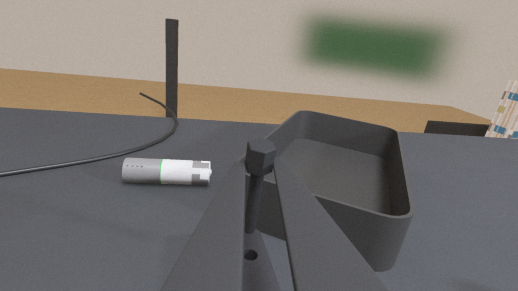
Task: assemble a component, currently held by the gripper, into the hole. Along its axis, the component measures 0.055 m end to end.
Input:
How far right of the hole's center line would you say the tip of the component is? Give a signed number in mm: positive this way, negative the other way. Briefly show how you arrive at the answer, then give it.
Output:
Tip at [248, 229], hole at [250, 254]
Gap along the axis ≈ 14.8 mm
Pushed straight in, it lands at [246, 250]
Its miss has a component of 4.5 px left
Scale that way ≈ 1.77 px/mm
Offset = 4.5 / 1.77 = 2.5 mm
=> -2.5
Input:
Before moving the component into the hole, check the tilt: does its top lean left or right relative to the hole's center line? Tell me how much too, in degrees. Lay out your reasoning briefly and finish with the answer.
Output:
Tip at [248, 229]
50 mm back along its center line: [260, 153]
If it were straight, that would be at [259, 146]
The difference has a component of 2.0 px right
At about 2.1 px/mm, that's 2.0 / 2.1 = 1.0 mm
Its top leans asin(1.0 / 50) = 1° that way, so its tip points left
=> 1 deg right
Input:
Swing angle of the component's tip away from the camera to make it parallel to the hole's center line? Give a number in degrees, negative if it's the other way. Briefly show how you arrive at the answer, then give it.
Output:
If it were straight, the component would be seen about 52° from end-on
It's seen about 43° from end-on
Its top leans 52 - 43 = 9° towards the camera, so its tip points away from the camera
=> -9
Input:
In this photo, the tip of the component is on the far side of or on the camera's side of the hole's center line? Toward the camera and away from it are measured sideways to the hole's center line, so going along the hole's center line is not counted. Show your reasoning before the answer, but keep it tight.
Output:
Tip at [248, 229], hole at [250, 254]
Gap along the axis ≈ 14.8 mm
Pushed straight in, it lands at [246, 250]
Its miss has a component of 3.7 px away from the camera
Scale that way ≈ 1.26 px/mm
Offset = 3.7 / 1.26 = 2.9 mm
=> Far side
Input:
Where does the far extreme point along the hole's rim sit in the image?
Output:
[250, 249]
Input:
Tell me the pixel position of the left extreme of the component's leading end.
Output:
[242, 228]
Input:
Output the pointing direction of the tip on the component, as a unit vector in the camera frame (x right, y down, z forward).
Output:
[-0.13, 0.85, 0.51]
